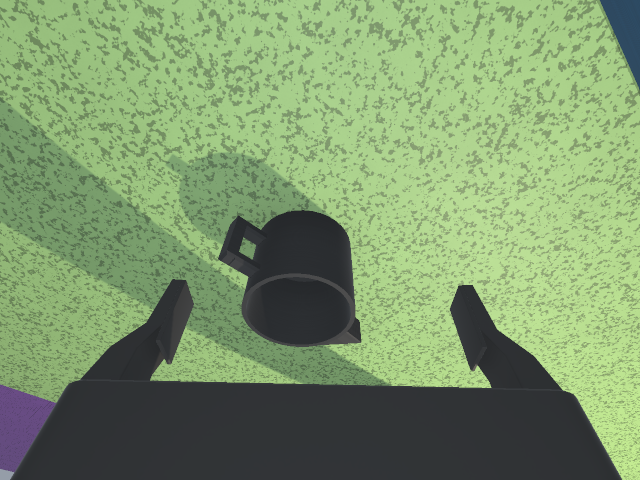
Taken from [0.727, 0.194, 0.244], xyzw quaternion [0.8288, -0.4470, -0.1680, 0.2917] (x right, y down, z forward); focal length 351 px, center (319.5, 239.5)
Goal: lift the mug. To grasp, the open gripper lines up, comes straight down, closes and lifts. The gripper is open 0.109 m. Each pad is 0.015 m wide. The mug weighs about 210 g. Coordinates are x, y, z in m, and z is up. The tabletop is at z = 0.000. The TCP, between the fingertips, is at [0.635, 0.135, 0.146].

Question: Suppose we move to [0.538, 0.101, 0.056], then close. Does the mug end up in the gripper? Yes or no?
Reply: Yes

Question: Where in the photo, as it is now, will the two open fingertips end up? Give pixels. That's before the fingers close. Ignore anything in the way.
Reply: [224, 292] and [361, 294]

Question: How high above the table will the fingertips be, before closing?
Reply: 0.056 m

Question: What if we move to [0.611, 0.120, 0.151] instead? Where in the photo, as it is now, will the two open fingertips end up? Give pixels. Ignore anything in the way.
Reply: [202, 343] and [442, 348]

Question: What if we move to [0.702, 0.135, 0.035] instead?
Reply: [293, 74] and [489, 77]

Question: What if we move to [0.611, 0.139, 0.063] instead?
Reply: [212, 211] and [385, 214]
